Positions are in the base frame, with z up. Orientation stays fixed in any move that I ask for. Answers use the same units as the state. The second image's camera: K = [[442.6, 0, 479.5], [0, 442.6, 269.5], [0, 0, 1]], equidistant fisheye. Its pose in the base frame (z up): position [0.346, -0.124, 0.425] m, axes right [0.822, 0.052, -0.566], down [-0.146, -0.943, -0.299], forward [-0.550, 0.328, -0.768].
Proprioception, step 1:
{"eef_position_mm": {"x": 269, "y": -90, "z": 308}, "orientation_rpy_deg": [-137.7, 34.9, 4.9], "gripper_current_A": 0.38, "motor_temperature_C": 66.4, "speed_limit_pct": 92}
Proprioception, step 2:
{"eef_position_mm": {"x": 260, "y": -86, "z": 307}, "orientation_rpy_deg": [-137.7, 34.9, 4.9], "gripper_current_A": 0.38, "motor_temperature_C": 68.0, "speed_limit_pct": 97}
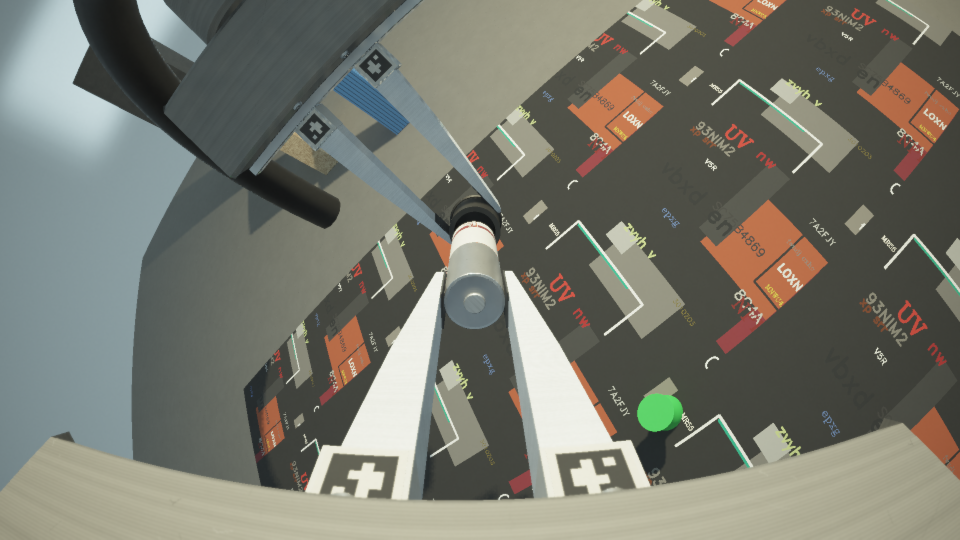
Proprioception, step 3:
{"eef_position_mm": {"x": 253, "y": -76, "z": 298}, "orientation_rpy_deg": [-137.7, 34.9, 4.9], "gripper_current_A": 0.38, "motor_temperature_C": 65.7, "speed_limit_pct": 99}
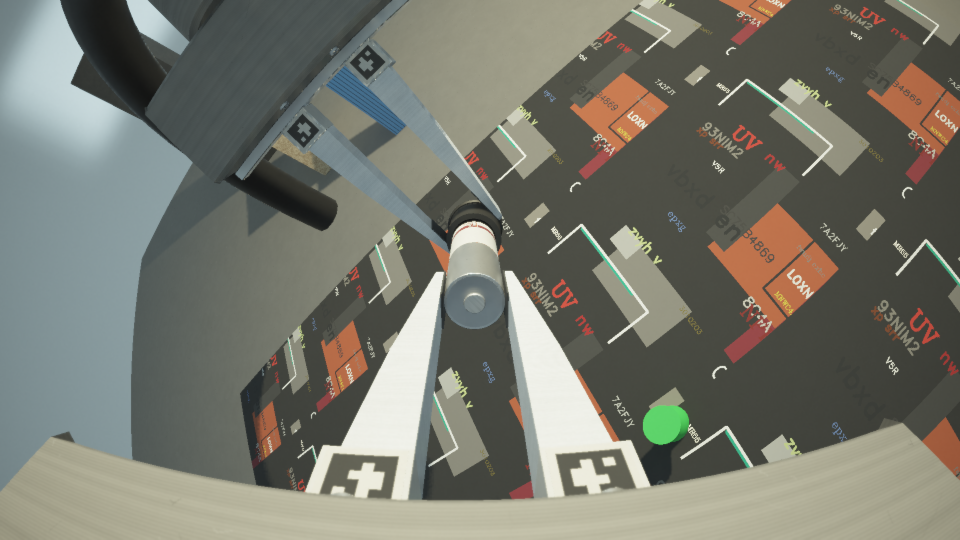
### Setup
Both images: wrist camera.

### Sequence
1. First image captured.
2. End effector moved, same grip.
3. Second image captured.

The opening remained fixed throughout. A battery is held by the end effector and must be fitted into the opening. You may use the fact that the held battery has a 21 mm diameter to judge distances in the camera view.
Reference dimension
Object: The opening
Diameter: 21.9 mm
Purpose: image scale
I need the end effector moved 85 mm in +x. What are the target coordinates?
{"x": 338, "y": -76, "z": 298}

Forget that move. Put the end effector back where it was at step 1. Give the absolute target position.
{"x": 269, "y": -90, "z": 308}

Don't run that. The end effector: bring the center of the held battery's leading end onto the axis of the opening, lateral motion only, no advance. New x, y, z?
{"x": 253, "y": -76, "z": 298}

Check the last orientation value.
[-137.7, 34.9, 4.9]
